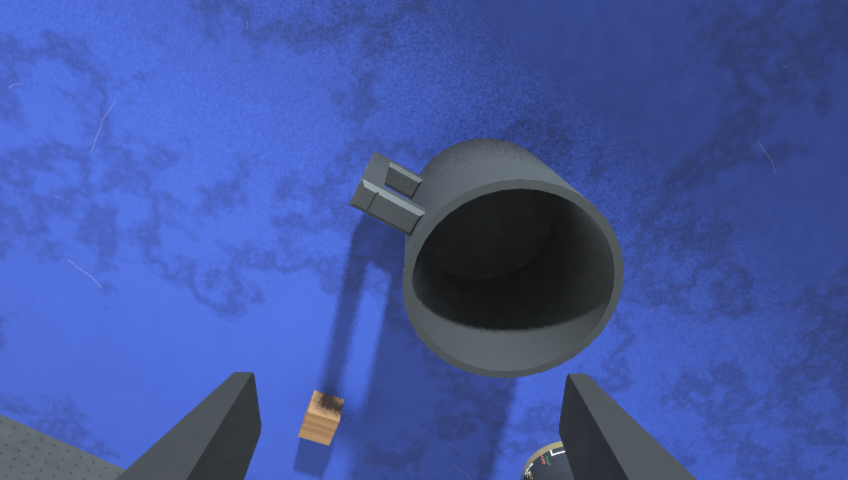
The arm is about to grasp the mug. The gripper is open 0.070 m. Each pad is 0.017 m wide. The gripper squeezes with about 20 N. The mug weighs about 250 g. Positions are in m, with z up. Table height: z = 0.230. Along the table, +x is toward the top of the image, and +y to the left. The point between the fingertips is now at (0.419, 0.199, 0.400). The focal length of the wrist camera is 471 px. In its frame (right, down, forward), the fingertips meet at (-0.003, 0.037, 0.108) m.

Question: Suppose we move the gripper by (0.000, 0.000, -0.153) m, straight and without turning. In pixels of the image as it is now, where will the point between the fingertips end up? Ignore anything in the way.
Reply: (414, 205)

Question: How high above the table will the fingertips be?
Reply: 0.018 m

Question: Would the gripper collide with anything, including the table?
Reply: Yes

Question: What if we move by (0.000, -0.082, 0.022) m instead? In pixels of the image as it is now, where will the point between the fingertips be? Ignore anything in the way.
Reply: (844, 475)

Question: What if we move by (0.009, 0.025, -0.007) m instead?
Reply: (303, 351)

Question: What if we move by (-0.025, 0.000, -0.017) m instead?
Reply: (412, 430)

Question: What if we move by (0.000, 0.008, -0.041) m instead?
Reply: (386, 311)

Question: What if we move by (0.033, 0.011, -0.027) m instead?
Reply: (370, 226)

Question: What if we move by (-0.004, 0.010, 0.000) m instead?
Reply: (368, 415)
